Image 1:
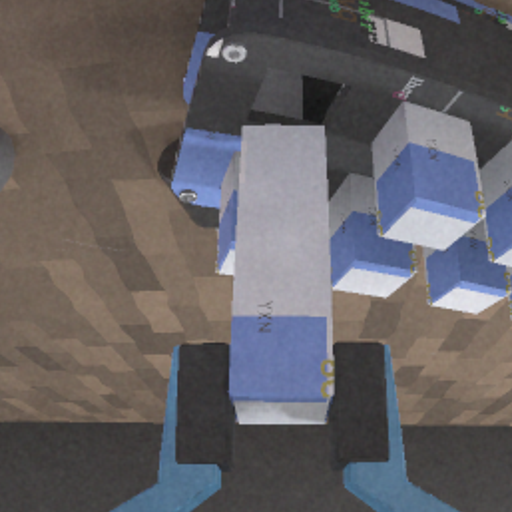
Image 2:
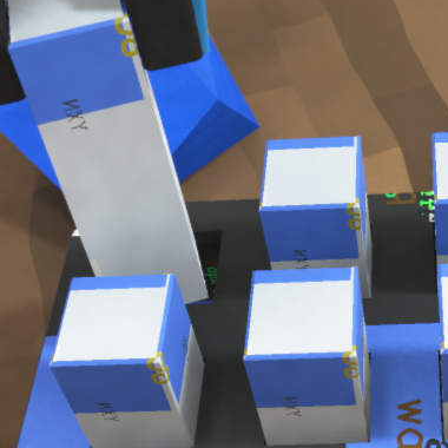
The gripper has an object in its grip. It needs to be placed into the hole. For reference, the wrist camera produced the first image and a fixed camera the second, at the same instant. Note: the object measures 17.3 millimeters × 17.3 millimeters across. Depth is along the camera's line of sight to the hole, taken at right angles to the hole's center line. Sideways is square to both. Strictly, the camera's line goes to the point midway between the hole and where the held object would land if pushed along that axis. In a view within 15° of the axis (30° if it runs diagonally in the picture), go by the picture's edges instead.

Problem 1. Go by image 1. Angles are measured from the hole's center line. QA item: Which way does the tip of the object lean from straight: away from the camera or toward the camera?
The tip leans 5° away from the camera.

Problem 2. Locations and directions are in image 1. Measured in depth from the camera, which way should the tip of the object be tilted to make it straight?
Toward the camera

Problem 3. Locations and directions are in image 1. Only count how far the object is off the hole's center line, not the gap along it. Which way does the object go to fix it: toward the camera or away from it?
Toward the camera, 8.0 mm.

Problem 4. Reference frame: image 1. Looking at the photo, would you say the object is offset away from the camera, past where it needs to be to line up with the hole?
Yes

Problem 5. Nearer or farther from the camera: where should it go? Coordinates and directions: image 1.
nearer

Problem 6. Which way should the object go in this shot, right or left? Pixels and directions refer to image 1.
It should go right.

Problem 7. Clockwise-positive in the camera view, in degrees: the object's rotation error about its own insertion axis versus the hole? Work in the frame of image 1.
-17°

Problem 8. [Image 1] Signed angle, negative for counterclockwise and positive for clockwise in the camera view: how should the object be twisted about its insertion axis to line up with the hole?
17°

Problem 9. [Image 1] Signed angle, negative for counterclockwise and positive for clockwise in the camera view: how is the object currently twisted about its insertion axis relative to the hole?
-17°
